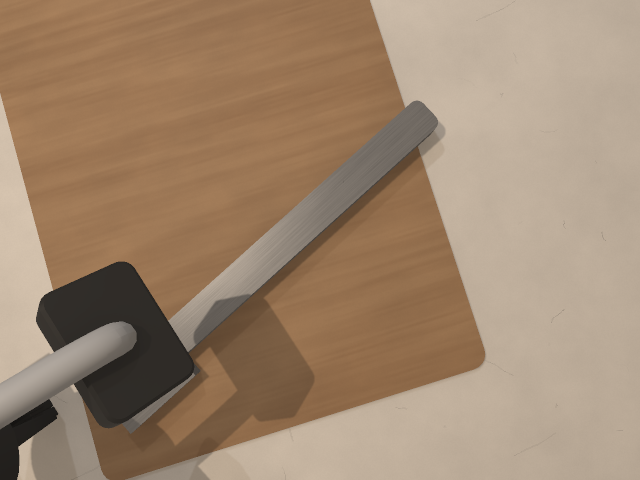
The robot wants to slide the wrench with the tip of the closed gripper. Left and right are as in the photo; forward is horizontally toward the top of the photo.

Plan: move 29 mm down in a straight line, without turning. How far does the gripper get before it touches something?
About 6 mm
